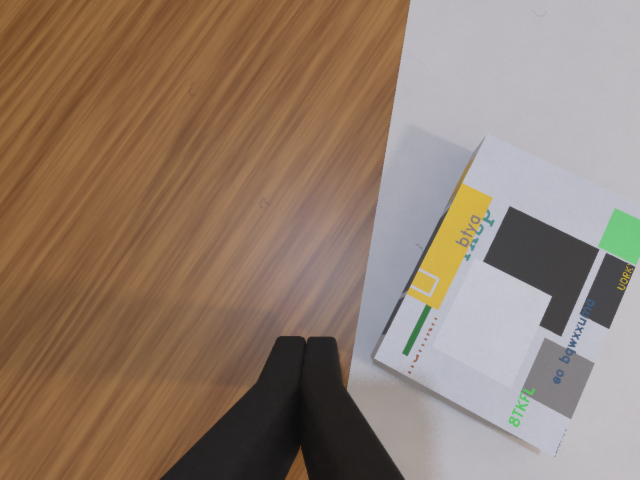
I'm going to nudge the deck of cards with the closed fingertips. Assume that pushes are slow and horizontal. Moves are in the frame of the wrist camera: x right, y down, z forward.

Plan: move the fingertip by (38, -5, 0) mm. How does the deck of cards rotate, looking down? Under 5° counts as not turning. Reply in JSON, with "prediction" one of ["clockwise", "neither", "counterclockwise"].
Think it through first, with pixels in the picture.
The push goes from (306, 369) to (424, 353).
In the picture, it goes mostly right.
The center of mass is at (509, 286).
The push's line passes below the center of mass.
Pushing right, below the center of mass, turns it counterclockwise.
Answer: {"prediction": "counterclockwise"}
